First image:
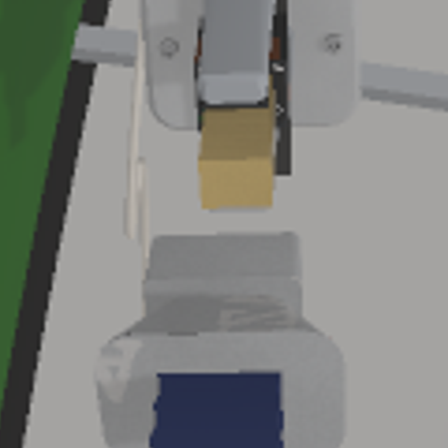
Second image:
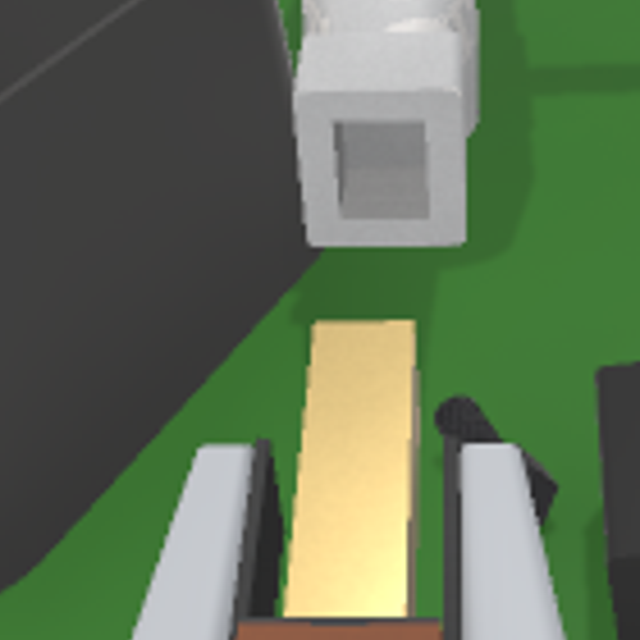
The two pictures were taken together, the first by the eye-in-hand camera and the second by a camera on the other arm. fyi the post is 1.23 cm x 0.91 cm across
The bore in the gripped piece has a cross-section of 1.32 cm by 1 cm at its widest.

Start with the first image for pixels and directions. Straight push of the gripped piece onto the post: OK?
Yes. It's lined up and straight, so slide it straight on.
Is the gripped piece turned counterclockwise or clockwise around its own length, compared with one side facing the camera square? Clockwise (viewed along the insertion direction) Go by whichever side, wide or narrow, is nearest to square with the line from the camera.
counterclockwise
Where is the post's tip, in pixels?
(235, 184)
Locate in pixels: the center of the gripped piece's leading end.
(228, 287)
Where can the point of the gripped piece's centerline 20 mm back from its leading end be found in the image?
(223, 367)
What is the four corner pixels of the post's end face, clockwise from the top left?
(197, 161), (271, 158), (273, 206), (201, 208)
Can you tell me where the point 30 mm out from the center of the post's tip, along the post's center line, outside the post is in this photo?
(229, 278)
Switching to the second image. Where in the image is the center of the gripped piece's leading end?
(382, 171)
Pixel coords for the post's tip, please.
(368, 371)
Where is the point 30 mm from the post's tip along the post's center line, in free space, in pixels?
(381, 184)
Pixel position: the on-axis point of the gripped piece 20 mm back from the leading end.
(388, 76)
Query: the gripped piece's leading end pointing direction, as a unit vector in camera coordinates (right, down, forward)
[0.03, 0.51, -0.86]
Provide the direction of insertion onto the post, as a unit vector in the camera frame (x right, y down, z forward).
[0.03, 0.51, -0.86]
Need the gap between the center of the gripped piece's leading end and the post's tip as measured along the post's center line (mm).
32.4
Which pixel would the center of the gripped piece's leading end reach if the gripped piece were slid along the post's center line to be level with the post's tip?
(368, 371)
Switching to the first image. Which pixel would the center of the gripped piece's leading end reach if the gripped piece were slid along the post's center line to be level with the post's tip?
(235, 184)
